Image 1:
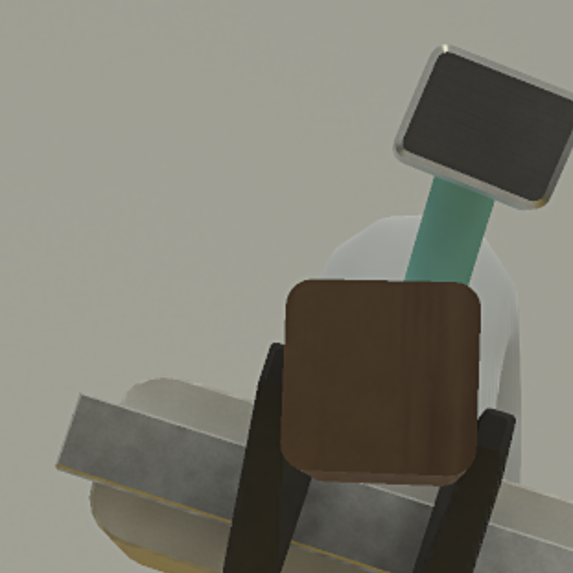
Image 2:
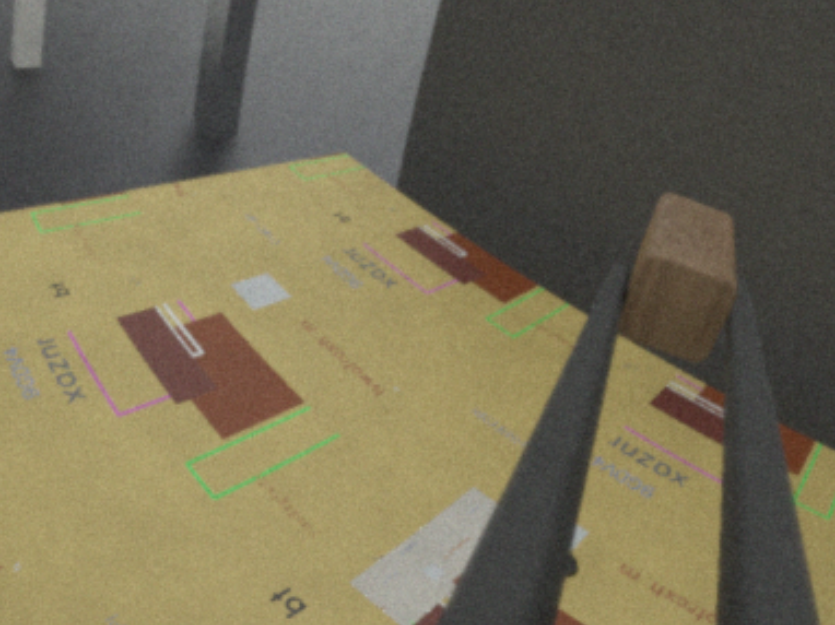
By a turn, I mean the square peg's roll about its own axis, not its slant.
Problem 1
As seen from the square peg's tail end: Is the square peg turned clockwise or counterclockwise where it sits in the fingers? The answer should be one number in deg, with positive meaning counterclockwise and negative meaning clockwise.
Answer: -16
